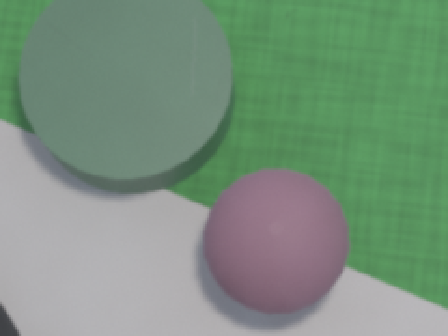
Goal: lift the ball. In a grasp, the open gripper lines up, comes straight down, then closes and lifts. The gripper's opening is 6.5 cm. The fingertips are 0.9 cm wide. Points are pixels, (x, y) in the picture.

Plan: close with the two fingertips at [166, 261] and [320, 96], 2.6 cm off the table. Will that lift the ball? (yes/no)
no
